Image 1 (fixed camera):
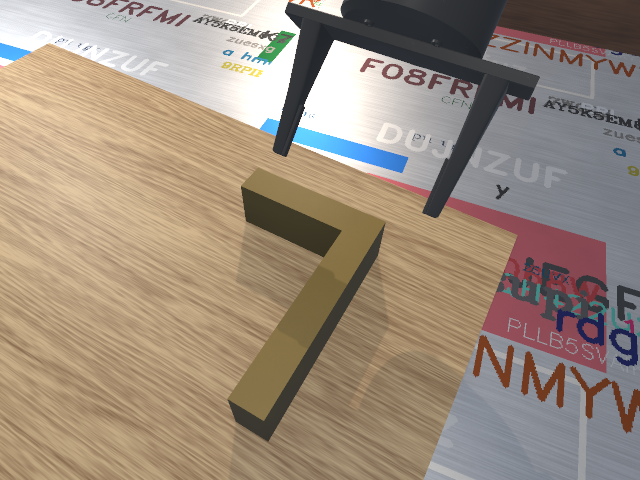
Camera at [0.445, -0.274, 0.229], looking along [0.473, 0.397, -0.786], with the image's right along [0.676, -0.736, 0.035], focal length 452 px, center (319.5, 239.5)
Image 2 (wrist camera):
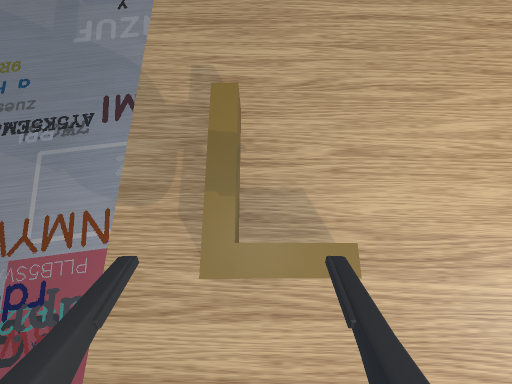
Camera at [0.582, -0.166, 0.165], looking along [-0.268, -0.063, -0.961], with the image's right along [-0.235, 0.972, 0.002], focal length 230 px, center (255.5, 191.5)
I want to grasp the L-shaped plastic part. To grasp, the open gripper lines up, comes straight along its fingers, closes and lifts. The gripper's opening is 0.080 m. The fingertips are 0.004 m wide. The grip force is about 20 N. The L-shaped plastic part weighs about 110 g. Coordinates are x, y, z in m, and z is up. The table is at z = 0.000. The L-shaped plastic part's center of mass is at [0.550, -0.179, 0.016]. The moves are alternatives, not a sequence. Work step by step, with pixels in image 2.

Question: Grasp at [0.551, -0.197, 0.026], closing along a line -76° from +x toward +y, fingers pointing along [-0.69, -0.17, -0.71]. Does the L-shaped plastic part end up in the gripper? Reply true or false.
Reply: Open fingertips: [153, 195] and [282, 195]
Their height above the table: 0.026 m
Way in: clear.
The fingers overlap it by 0.012 m from their tips.
Width at the pads: 0.018 m
Once gripped, the pads press on it head-on.
Weight: about 110 g
Center of mass: [246, 204]
The pads can hold that.
Answer: true

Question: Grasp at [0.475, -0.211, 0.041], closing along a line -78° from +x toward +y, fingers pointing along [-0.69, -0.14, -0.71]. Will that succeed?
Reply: Open fingertips: [166, 75] and [288, 78]
Their height above the table: 0.041 m
Way in: clear.
Between the pads: nothing. They close 0.009 m to the side of it.
Answer: No.

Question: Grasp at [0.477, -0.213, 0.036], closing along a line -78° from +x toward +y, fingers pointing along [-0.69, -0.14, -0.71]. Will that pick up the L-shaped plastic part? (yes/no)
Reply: Open fingertips: [164, 81] and [283, 85]
Their height above the table: 0.036 m
Way in: clear.
Between the pads: nothing. They close 0.003 m to the side of it.
Answer: no

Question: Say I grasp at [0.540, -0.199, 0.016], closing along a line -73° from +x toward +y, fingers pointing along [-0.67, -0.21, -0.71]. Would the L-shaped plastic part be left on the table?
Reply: Open fingertips: [163, 187] and [281, 179]
Their height above the table: 0.016 m
Way in: clear.
The fingers overlap it by 0.025 m from their tips.
Width at the pads: 0.019 m
Once gripped, the pads press on it head-on.
Weight: about 110 g
Center of mass: [246, 204]
The pads can hold that.
Answer: No.

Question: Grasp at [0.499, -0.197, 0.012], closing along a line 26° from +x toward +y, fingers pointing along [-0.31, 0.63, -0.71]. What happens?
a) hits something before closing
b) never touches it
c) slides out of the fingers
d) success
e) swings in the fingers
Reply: Open fingertips: [230, 90] and [252, 184]
Their height above the table: 0.012 m
Way in: a finger hits the L-shaped plastic part at [215, 182].
Answer: a
